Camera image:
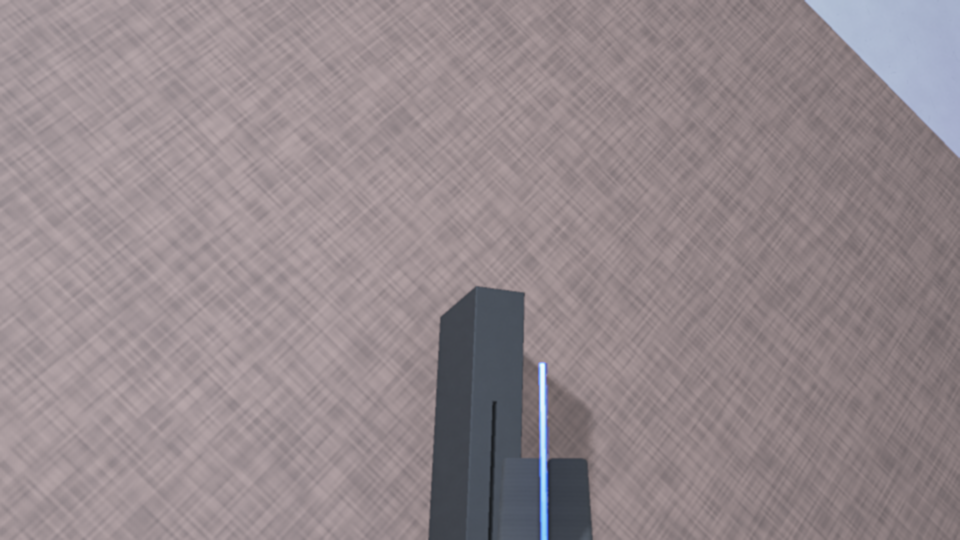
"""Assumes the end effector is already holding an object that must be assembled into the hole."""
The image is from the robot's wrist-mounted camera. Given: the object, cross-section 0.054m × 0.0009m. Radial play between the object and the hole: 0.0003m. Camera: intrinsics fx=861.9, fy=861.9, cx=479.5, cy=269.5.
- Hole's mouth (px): (491, 490)
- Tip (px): (547, 467)
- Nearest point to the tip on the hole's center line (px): (545, 481)
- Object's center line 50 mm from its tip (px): (545, 497)
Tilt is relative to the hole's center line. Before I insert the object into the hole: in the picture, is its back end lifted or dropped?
Dropped
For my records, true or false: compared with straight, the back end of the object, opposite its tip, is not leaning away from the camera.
True
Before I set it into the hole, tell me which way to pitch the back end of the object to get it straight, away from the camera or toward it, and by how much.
Away from the camera by 25.1°
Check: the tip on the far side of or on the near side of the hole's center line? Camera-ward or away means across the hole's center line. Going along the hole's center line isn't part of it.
Far side
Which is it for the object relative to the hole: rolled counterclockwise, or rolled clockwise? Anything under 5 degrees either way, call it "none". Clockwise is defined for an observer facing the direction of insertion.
none
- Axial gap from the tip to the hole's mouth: 42.1 mm
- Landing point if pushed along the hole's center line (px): (493, 478)
